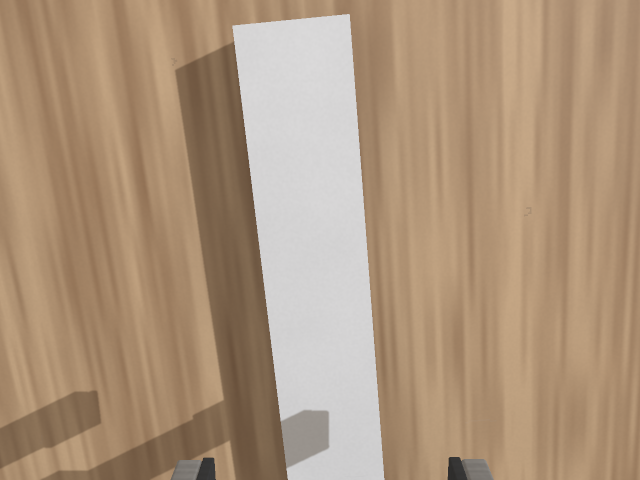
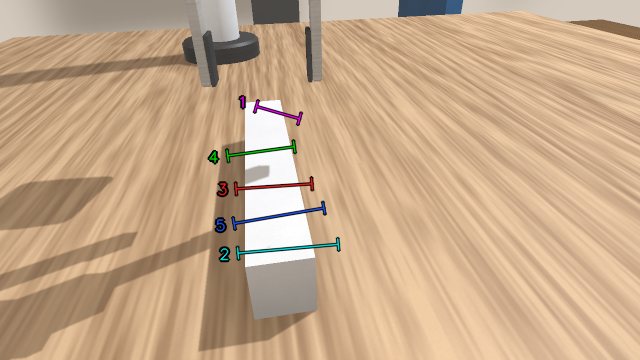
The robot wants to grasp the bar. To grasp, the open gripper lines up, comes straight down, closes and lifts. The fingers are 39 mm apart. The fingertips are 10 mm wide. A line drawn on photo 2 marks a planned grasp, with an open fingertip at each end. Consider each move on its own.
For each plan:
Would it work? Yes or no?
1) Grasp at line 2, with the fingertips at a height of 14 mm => Yes
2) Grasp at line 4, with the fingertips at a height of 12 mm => Yes
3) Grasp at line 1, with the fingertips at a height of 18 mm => No
